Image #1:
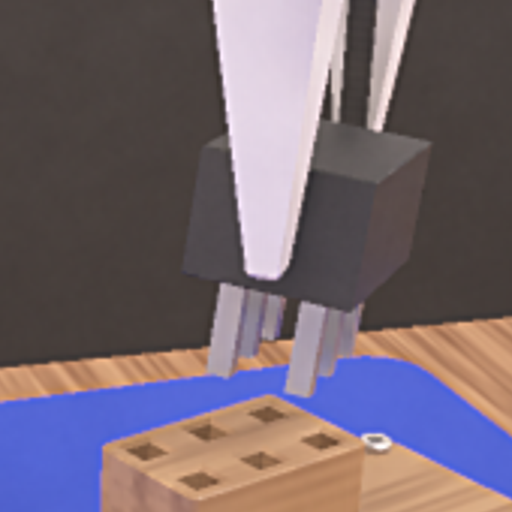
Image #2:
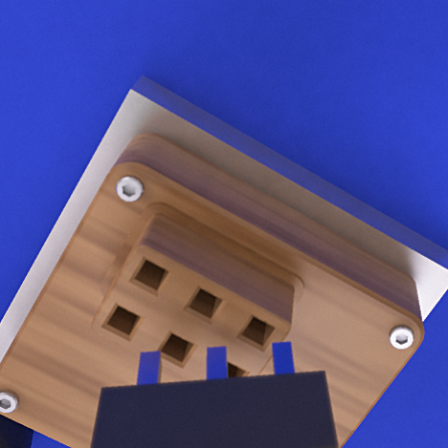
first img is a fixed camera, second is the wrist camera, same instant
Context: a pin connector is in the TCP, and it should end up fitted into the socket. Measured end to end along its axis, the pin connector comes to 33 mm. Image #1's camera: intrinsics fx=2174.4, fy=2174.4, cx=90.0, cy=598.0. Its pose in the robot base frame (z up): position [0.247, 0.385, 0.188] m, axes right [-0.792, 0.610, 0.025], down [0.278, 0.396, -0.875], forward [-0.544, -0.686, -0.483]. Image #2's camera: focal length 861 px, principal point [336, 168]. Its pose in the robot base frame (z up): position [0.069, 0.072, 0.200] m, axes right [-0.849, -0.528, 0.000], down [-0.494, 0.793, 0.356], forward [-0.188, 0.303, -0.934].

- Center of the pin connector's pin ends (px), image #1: [281, 362]
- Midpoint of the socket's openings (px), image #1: [234, 443]
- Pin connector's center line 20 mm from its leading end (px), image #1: [305, 232]
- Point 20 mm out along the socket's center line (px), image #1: [242, 318]
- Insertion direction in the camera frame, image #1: [-0.02, 0.88, 0.48]
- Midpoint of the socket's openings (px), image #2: [190, 327]
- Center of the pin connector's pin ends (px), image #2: [218, 380]
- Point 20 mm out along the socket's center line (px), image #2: [172, 387]
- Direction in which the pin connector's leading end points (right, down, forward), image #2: [-0.12, -0.42, 0.90]
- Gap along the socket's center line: 11.2 mm
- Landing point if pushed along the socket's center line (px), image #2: [225, 347]
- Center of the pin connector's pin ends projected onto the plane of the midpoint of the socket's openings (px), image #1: [276, 430]
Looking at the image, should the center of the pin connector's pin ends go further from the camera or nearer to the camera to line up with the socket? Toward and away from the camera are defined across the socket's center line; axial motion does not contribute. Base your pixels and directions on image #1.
Nearer
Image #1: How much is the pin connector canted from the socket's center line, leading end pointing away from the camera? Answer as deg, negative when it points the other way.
-6
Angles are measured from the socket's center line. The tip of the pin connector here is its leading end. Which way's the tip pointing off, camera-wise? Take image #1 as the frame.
Toward the camera.
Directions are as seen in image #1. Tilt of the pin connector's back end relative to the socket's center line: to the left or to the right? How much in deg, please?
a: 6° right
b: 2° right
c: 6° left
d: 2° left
a
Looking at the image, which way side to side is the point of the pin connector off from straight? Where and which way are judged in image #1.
Left
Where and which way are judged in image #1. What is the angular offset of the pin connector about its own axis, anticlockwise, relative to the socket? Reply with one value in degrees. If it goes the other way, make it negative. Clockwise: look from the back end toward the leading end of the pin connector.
32
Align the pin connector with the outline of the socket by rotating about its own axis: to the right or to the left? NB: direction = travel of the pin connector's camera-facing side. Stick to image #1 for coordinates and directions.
Left
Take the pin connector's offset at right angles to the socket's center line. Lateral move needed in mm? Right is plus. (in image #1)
-6.2 mm
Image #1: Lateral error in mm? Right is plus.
6.2 mm
